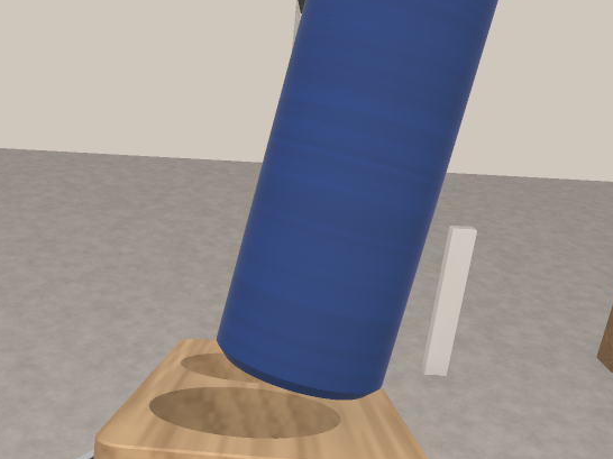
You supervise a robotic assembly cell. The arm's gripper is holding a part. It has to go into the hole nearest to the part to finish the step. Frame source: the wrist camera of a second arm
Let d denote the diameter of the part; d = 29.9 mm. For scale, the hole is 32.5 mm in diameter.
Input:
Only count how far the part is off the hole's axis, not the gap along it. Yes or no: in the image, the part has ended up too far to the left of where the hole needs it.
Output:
No
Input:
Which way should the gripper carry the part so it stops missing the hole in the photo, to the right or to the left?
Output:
It should carry it to the left.
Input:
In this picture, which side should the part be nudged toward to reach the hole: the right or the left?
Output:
It should be nudged toward the left.
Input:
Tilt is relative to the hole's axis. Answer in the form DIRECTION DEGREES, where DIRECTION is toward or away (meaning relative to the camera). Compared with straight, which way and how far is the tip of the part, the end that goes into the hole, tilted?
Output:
away 5
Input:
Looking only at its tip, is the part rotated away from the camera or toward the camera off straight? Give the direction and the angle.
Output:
Away from the camera, 5°
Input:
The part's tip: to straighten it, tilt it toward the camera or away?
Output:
Toward, by 5°.
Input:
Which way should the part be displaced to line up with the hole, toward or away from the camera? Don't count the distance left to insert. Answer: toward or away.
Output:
toward
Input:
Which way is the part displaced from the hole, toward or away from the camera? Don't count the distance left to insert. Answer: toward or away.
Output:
away
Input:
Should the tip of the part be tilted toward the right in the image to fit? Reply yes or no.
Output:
yes
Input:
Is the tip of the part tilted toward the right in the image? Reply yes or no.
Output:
no
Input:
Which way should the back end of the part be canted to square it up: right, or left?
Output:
It should be canted left.
